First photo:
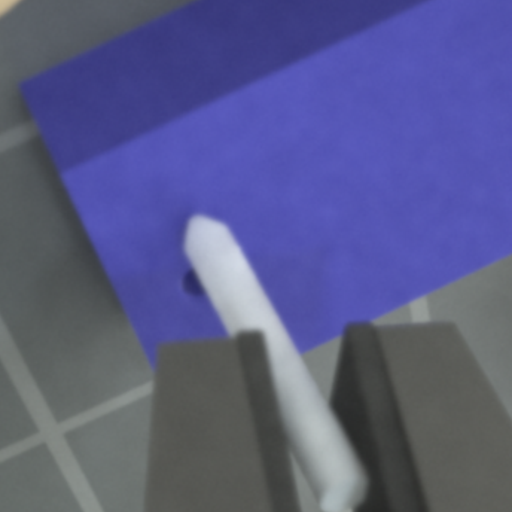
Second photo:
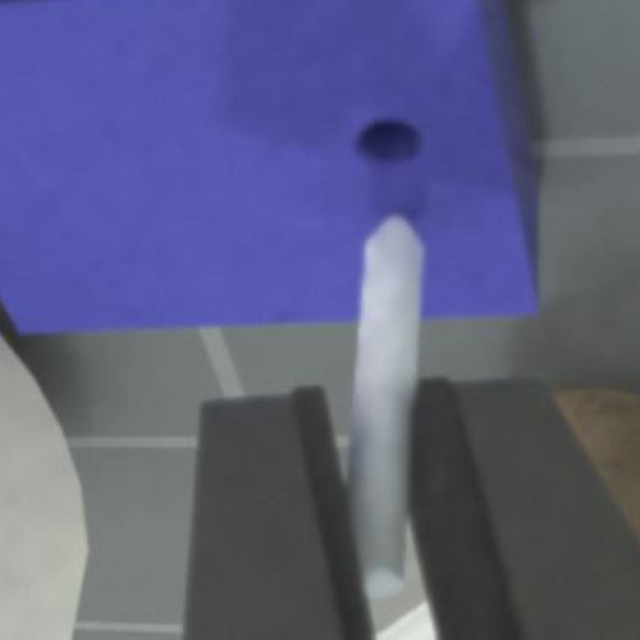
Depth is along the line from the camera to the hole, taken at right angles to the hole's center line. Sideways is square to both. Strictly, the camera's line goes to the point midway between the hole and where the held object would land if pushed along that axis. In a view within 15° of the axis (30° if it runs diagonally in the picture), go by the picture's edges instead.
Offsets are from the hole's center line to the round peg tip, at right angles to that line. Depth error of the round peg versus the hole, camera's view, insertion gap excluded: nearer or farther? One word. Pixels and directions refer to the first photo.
nearer

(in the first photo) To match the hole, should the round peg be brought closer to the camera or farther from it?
Farther

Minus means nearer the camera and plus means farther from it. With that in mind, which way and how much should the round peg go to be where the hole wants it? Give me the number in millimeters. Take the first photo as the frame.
+8.3 mm
